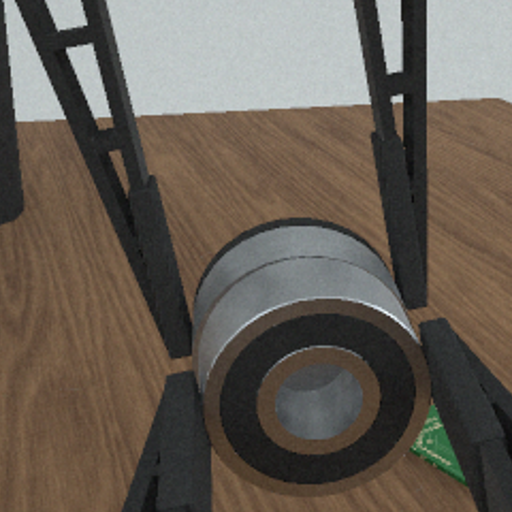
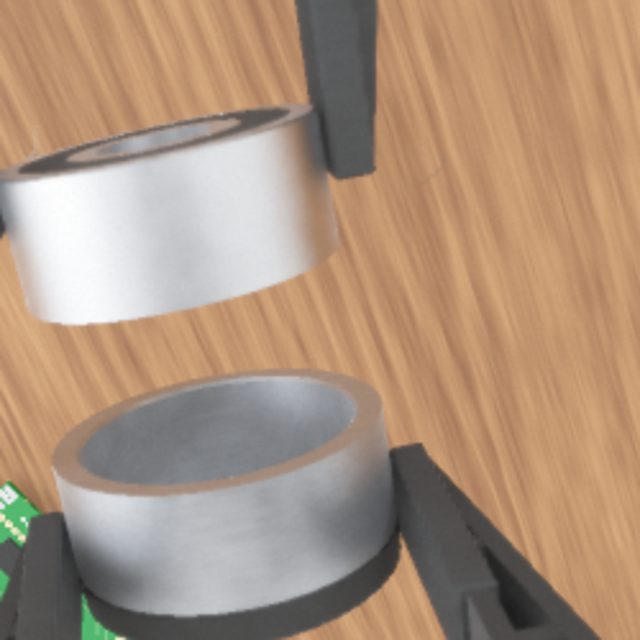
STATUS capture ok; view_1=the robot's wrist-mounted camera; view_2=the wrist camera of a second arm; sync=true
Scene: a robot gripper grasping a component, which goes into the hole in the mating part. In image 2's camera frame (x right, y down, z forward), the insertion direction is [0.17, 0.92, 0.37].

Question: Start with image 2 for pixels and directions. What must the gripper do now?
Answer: Shift the component 0.0158 m away from the viewer. Then slide it straight in.
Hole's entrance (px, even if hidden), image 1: (305, 359)
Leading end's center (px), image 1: (306, 356)
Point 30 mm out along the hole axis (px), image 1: (319, 431)
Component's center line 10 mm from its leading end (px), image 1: (313, 381)
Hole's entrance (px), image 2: (215, 425)
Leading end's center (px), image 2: (183, 272)
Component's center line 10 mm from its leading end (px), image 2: (166, 197)
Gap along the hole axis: 0.0275 m
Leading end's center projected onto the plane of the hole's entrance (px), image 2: (219, 463)
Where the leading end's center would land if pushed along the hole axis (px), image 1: (294, 297)
